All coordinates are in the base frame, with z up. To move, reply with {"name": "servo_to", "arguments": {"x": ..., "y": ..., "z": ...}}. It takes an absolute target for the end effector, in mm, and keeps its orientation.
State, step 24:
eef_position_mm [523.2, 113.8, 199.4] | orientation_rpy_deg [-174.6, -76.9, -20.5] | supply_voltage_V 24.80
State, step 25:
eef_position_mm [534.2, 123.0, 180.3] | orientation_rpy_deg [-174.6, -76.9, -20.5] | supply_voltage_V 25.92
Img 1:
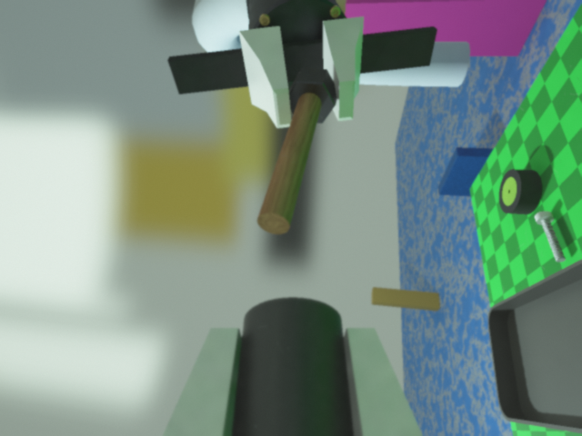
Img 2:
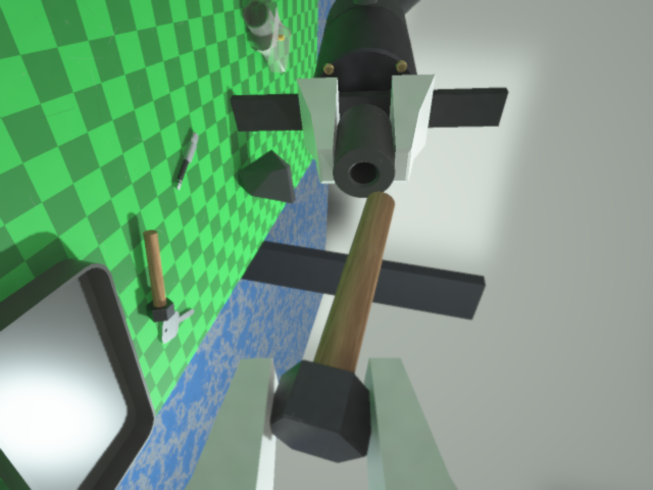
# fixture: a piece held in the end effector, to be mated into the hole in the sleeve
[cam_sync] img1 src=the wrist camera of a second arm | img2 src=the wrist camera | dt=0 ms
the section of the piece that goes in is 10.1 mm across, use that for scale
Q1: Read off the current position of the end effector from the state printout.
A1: [534.2, 123.0, 180.3]
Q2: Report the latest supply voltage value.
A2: 25.92 V
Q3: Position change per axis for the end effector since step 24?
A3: [11.0, 9.2, -19.1]
